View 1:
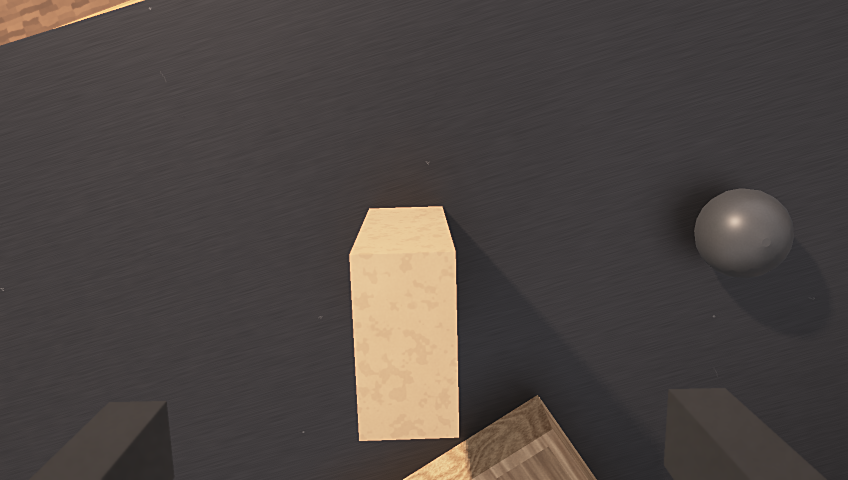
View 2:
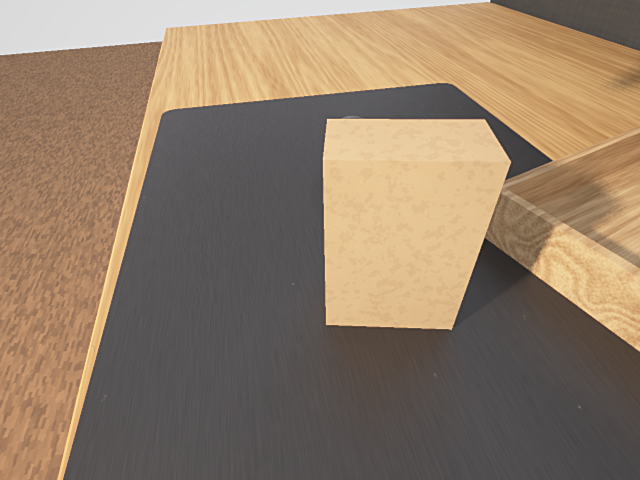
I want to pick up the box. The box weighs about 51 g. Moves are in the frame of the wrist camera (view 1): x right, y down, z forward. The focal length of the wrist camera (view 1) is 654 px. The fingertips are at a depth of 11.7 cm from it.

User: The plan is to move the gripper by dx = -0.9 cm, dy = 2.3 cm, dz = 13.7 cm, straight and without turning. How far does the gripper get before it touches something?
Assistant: All the way

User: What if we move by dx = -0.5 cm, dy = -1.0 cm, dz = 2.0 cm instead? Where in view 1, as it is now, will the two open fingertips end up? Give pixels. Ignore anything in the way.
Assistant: [182, 358] and [603, 349]

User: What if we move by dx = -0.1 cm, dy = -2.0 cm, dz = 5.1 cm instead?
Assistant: [246, 298] and [589, 291]

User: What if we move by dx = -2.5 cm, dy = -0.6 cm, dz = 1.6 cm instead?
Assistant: [79, 381] and [511, 371]
